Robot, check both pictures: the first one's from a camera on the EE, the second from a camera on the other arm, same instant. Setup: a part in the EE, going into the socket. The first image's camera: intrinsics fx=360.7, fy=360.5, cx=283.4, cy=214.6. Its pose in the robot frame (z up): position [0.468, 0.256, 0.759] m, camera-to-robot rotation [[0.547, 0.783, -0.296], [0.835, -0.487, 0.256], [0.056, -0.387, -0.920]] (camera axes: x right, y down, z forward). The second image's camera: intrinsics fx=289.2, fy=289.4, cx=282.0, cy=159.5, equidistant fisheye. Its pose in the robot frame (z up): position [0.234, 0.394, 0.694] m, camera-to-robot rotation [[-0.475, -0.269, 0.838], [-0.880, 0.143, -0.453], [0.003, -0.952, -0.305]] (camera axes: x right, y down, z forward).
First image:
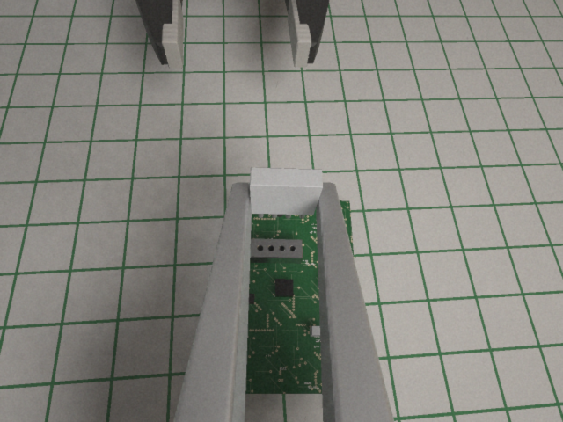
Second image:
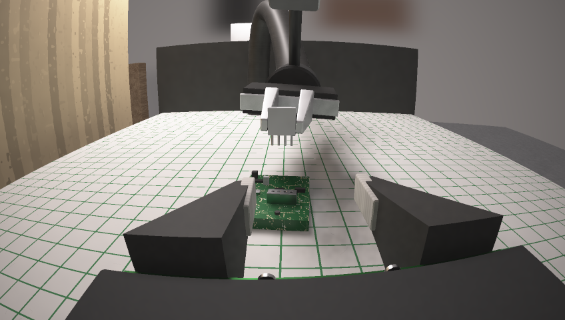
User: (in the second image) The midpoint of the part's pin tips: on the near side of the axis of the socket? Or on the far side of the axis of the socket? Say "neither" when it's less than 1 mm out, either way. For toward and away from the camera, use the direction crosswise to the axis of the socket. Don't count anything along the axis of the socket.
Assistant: neither
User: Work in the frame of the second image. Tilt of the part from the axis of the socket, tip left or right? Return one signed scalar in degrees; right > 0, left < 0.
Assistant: 0
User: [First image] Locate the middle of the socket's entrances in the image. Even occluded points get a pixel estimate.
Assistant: [276, 248]
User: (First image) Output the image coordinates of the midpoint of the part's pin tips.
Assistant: [281, 215]
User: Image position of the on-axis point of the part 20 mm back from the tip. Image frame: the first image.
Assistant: [284, 192]
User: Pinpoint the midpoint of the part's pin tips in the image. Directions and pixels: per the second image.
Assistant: [281, 145]
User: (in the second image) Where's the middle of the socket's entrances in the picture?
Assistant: [282, 191]
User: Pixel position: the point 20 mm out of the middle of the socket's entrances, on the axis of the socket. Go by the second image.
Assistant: [282, 168]
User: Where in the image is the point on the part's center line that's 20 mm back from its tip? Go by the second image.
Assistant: [281, 120]
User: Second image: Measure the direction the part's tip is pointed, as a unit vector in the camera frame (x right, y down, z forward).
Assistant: [0.00, 0.95, 0.30]
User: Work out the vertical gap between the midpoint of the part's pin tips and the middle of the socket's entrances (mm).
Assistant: 40
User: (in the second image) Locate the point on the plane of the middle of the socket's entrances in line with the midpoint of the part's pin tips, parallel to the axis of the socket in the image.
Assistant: [281, 191]
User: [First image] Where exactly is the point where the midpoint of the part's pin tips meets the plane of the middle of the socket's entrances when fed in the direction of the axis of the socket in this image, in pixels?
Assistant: [277, 248]
